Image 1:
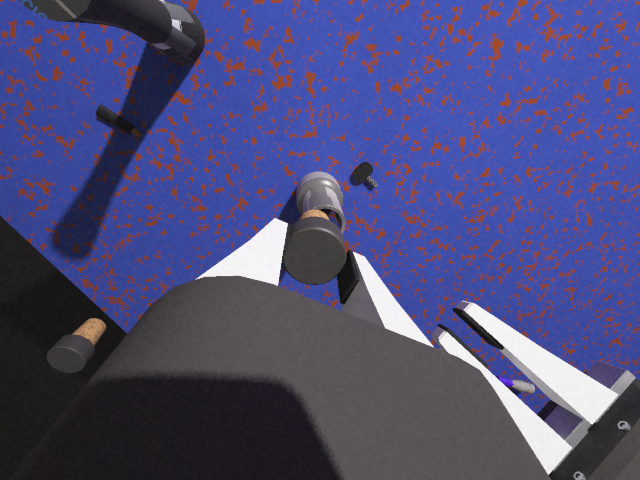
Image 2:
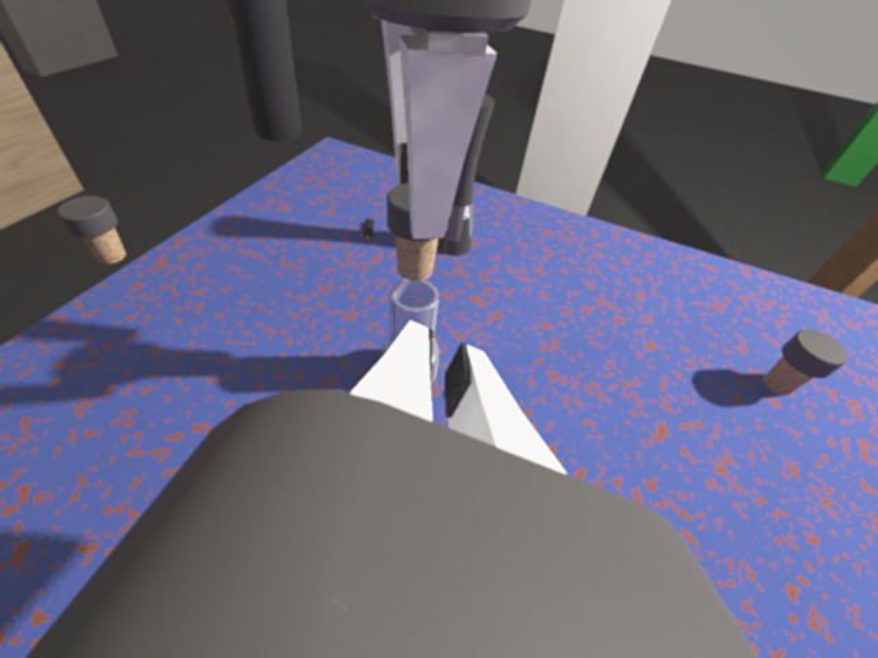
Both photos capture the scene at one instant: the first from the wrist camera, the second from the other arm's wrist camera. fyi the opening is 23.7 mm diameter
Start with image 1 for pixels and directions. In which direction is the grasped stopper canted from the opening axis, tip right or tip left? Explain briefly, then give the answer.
Tip at (314, 224)
30 mm back along its center line: (314, 244)
If it were straight, that would be at (316, 245)
The difference has a component of 2.4 px left
At about 1.81 px/mm, that's 2.4 / 1.81 = 1.3 mm
Its back end leans asin(1.3 / 30) = 2° that way, so its tip points right
Answer: Right

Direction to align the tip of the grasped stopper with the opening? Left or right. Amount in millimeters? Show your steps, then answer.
Tip at (314, 224), opening at (324, 225)
Gap along the axis ≈ 10.3 mm
Pushed straight in, it lands at (313, 218)
Its miss has a component of 10.1 px left
Scale that way ≈ 1.48 px/mm
Offset = 10.1 / 1.48 = 6.8 mm
Answer: Right, 6.8 mm

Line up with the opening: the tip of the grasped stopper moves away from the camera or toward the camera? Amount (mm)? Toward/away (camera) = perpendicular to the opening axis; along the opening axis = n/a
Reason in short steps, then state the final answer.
Image 1: tip at (314, 224), opening at (324, 225)
Image 2: tip at (414, 270), opening at (414, 293)
Let g be the gap along the axis, d the offset away from image 1's camera, and s the offset to the right in image 1
s ≈ -6.8 mm
In image 1 it looks -1.8 mm out along the axis: 0.39 g + 0.92 d + 0.04 s = -1.8
In image 2 it looks 13.7 mm out along the axis: 0.73 g - 0.5 d - 0.47 s = 13.7
Solving: g = 10.3 mm, d = -6.0 mm
Answer: Away, 6.0 mm

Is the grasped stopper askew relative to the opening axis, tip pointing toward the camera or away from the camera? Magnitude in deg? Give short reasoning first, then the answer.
If it were straight, the grasped stopper would be seen about 23° from end-on
It's seen about 21° from end-on
Its back end leans 23 - 21 = 2° toward the camera, so its tip points away from the camera
Answer: Away, 2 degrees
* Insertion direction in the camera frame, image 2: [-0.09, 0.67, 0.73]
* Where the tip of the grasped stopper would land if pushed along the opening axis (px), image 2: (413, 283)
